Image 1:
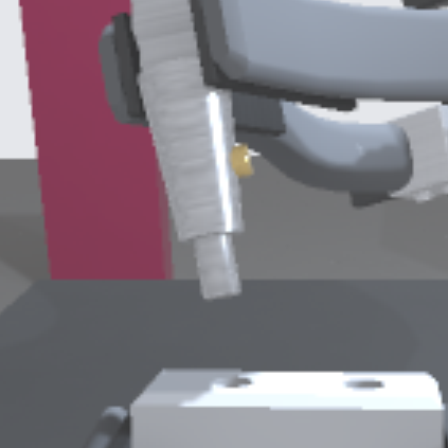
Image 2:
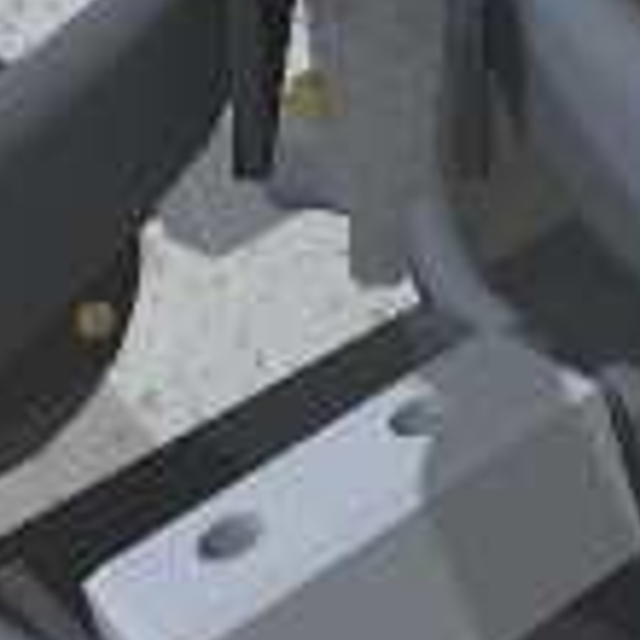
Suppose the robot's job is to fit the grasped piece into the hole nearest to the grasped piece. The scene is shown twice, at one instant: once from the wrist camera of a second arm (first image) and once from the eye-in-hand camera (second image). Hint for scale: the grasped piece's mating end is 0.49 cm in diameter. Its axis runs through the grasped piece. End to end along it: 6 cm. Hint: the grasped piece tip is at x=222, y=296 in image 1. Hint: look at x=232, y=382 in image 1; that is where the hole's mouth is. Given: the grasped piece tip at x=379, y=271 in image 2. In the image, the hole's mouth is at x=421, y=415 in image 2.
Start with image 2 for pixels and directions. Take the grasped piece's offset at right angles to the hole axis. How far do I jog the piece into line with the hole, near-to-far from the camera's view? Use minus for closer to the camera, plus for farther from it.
-1.9 mm
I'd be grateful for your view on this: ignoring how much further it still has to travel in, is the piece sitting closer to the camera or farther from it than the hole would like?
farther
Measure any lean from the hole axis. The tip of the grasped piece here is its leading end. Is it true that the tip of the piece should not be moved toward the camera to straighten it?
No
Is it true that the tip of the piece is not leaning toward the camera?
Yes
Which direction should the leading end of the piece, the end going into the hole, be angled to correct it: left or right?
right
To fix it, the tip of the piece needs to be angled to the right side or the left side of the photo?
It needs to be angled to the right side.
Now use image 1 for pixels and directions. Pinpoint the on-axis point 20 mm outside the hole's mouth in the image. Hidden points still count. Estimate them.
x=231, y=231
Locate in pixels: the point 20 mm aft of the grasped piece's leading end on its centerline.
x=195, y=145
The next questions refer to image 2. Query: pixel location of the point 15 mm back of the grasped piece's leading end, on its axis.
x=376, y=101
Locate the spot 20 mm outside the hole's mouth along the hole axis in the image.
x=348, y=190
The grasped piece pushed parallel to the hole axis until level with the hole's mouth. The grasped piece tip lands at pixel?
x=421, y=401
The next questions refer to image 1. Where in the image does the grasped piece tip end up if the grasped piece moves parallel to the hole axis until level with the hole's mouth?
x=223, y=385
